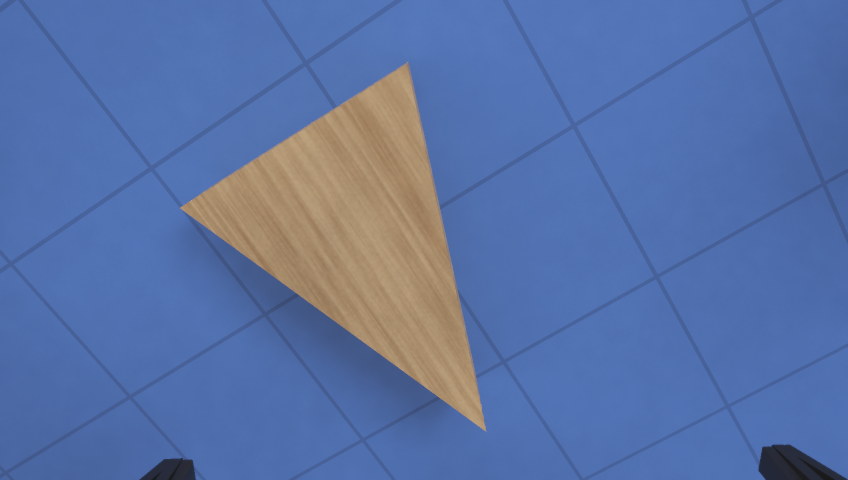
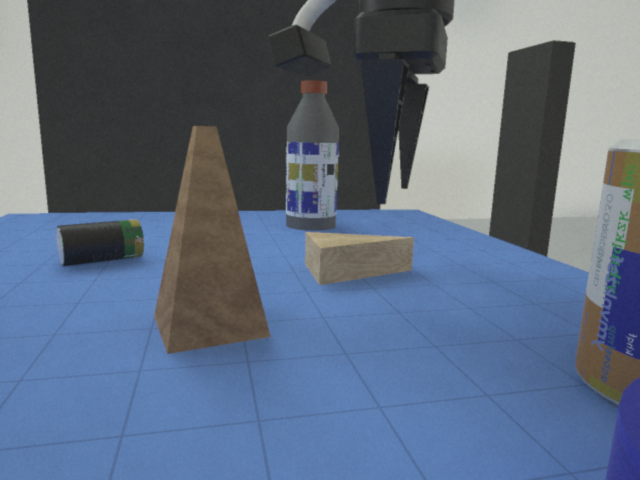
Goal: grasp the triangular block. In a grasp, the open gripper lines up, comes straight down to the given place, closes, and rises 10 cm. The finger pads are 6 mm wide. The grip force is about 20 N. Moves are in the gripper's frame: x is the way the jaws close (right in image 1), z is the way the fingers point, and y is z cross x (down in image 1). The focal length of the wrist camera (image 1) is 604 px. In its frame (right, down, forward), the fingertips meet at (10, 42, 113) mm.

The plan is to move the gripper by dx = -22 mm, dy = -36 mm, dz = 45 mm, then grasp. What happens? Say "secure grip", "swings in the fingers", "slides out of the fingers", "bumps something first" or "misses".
secure grip

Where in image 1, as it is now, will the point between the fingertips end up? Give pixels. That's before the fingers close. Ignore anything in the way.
(369, 218)

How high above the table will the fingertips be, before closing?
18 mm
